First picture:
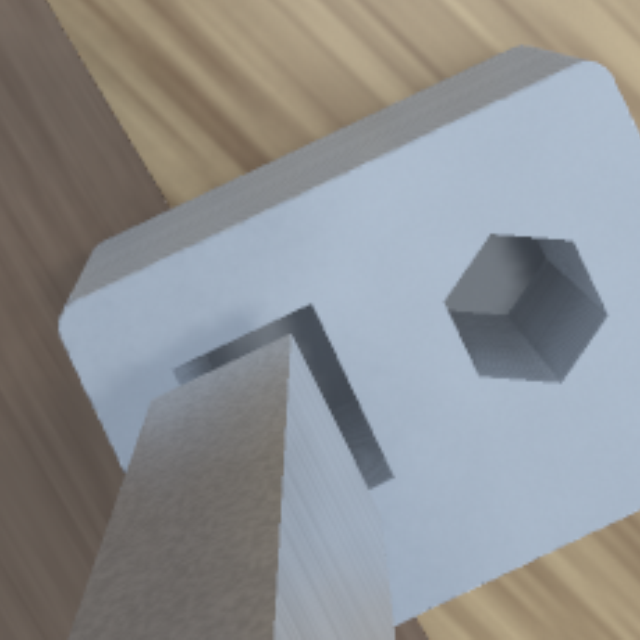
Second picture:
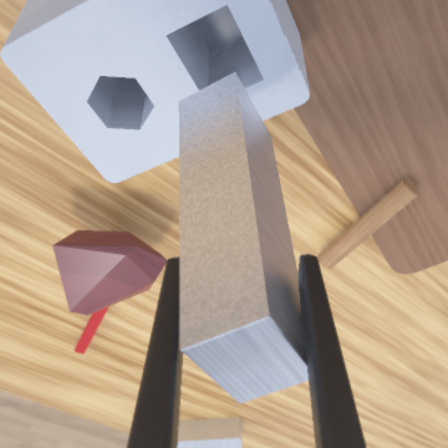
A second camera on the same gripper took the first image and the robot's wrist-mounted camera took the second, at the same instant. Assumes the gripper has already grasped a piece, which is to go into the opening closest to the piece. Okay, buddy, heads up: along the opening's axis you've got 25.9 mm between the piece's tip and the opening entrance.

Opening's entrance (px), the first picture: (283, 423)
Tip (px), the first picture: (266, 455)
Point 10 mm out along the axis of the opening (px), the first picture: (286, 450)
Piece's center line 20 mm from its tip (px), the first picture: (258, 533)
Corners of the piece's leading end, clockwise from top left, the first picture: (151, 398), (291, 332), (381, 513), (240, 578)
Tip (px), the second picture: (226, 118)
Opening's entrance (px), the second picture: (216, 58)
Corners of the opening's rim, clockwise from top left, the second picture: (165, 35), (227, 4), (264, 79), (207, 105)
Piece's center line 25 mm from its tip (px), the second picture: (232, 169)
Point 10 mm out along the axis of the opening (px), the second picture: (216, 74)
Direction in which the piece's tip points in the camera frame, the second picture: [-0.10, -0.76, 0.65]
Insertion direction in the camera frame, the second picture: [-0.04, -0.78, 0.63]
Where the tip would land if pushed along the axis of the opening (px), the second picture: (226, 73)
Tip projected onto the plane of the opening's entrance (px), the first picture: (261, 386)

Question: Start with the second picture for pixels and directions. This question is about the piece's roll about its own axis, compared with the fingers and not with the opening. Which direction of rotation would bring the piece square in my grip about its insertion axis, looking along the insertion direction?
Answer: Clockwise

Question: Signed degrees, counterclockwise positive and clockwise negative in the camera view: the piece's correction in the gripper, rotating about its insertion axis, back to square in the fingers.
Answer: -26°

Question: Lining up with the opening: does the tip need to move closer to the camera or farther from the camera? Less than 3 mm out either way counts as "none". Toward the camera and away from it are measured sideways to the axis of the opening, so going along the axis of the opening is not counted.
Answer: Closer

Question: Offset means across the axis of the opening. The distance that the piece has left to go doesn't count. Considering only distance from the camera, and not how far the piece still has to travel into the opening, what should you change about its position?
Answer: Move it closer to the camera

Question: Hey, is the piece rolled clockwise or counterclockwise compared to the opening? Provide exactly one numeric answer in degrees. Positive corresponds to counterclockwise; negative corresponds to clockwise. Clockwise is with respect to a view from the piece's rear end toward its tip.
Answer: 1

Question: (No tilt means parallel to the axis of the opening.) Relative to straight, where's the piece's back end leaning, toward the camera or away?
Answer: It's leaning toward the camera.

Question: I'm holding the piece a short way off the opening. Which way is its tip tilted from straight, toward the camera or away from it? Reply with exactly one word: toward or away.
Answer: away

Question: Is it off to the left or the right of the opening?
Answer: right

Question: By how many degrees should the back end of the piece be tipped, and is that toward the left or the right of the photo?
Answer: 3°, toward the left.

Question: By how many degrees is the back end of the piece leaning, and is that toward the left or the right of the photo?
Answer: 3°, toward the right.

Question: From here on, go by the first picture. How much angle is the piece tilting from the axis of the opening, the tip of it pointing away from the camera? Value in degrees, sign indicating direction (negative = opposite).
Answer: -1

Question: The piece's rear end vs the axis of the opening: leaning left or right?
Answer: Left
